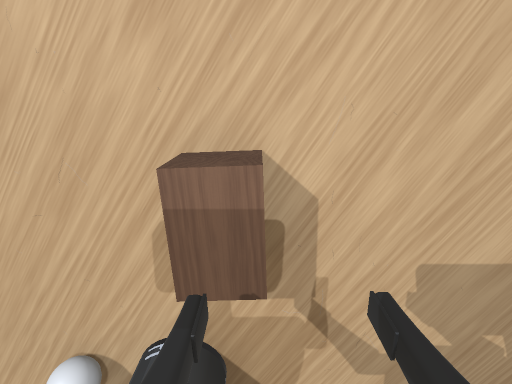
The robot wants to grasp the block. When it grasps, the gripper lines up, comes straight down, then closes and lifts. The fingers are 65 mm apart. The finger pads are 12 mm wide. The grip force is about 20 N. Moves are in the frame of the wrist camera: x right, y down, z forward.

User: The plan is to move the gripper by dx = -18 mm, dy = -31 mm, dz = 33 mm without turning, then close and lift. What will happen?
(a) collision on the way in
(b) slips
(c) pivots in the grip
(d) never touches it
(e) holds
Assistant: a

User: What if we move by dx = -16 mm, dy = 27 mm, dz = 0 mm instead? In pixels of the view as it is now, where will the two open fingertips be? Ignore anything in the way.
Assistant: (167, 372) and (327, 370)

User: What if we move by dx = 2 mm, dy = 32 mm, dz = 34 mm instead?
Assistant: (222, 337) and (344, 336)
